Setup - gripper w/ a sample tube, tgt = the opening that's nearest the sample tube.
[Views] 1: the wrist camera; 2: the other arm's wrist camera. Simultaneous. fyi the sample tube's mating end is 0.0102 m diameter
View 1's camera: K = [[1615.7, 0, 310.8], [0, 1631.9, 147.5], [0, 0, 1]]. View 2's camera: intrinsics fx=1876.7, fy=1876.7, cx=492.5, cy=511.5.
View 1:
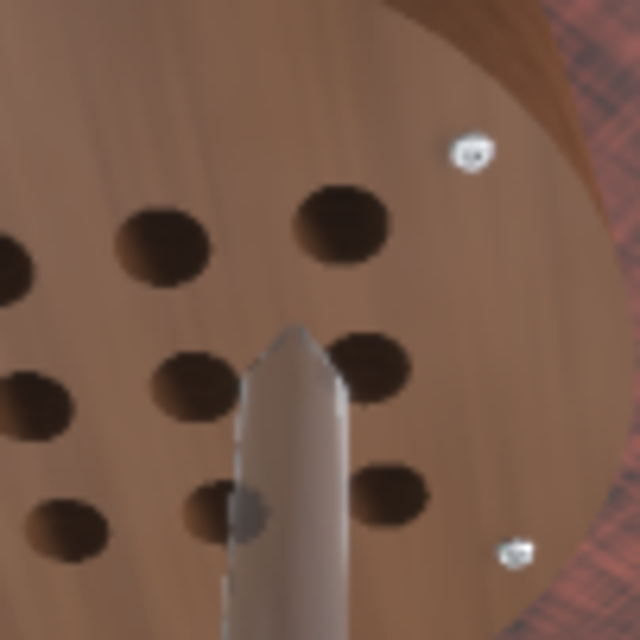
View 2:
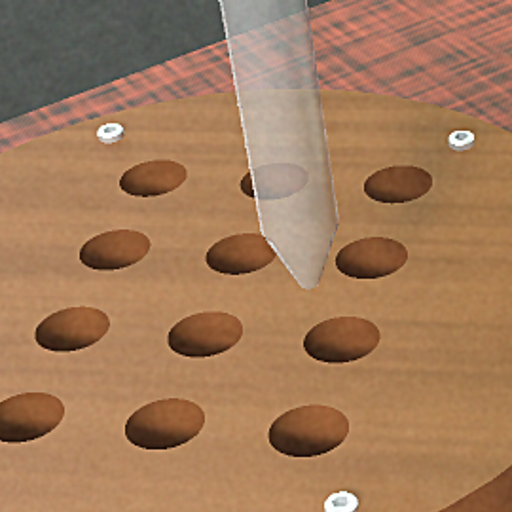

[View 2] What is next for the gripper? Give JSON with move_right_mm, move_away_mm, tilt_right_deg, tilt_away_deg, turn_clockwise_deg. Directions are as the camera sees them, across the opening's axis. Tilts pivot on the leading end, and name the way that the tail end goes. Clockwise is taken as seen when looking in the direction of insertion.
{"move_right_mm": -3.6, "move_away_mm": -4.0, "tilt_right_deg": 0, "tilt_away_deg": -1, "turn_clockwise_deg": 0}
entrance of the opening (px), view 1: [341, 226]
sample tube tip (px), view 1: [294, 333]
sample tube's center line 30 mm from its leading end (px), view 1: [287, 549]
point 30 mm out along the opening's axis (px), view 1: [346, 398]
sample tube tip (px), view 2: [309, 283]
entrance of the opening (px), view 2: [308, 430]
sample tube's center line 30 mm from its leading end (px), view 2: [276, 79]
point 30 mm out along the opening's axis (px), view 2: [275, 250]
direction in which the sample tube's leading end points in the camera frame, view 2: [0.07, 0.75, 0.66]
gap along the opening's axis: 21.4 mm
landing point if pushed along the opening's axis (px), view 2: [331, 408]
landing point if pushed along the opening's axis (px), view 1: [296, 216]
